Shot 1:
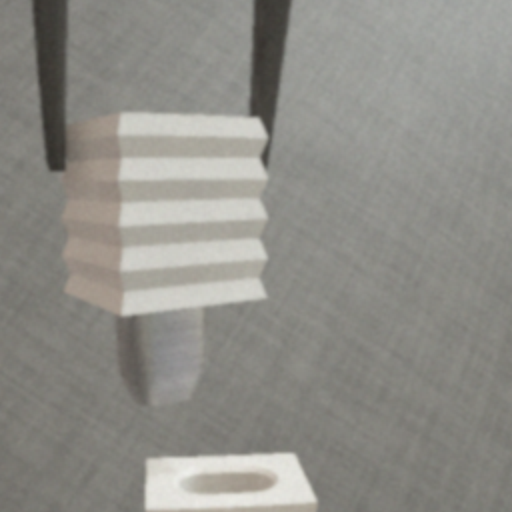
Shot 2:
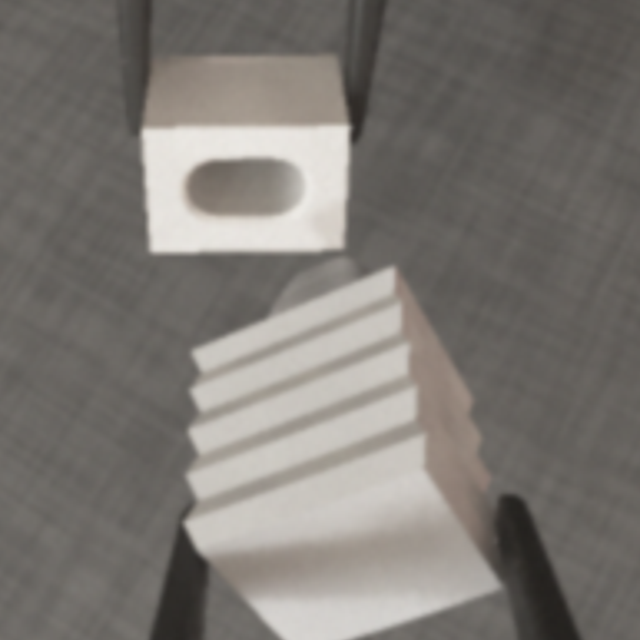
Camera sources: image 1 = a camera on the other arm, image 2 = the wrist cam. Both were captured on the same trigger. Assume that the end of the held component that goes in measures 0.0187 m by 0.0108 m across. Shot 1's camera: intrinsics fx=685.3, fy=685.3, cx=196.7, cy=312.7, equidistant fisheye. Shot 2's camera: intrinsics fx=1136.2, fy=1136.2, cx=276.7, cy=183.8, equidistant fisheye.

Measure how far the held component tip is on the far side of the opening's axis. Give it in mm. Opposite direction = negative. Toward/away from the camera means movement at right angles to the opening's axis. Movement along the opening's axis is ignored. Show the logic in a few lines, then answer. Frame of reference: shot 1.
Shot 1: leading end at (163, 398), opening at (226, 479)
Shot 2: leading end at (327, 283), opening at (246, 191)
Let g be the gap along the axis, d the offset away from shot 1's camera, and s the offset to the right in shot 1
s ≈ -12.0 mm
In shot 1 it looks 15.9 mm out along the axis: 0.91 g + 0.42 d + 0.02 s = 15.9
In shot 2 it looks 13.8 mm out along the axis: 0.56 g + 0.82 d - 0.04 s = 13.8
Solving: g = 15.0 mm, d = 6.0 mm
Final answer: 6.0

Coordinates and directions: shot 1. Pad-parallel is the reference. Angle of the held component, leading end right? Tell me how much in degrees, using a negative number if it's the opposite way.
2

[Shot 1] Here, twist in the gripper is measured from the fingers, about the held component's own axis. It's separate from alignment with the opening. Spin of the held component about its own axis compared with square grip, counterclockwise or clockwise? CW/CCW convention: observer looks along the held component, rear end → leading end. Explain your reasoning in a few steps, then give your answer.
Across its leading end, its midline runs from (136, 403) to (190, 392)
Square in the fingers, that would run from (133, 398) to (194, 397)
So it's rolled about 26° counterclockwise
Final answer: Counterclockwise

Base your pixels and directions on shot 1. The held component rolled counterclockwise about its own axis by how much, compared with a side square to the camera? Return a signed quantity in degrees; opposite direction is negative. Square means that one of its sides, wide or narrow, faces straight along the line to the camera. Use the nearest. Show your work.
Across its leading end, its midline runs from (136, 403) to (190, 392)
Square to the camera, that would run from (133, 398) to (194, 397)
So it's rolled about 28° counterclockwise
Final answer: 28

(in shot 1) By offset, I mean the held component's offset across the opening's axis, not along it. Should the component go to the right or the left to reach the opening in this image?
The right

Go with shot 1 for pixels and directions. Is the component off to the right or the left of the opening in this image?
The left

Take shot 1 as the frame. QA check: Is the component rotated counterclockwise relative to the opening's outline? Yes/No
Yes
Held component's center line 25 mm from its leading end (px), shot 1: (161, 271)
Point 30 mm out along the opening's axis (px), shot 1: (226, 329)
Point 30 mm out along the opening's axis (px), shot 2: (248, 317)
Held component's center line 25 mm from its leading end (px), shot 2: (338, 400)
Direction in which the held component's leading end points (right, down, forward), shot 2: [-0.03, -0.55, 0.84]
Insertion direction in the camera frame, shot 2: [-0.03, -0.56, 0.83]
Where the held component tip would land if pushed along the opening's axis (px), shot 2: (320, 223)
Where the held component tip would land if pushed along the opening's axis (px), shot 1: (165, 468)

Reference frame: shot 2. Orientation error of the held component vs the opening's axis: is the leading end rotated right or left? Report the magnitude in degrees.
0°

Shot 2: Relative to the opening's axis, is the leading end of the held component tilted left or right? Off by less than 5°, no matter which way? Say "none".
none
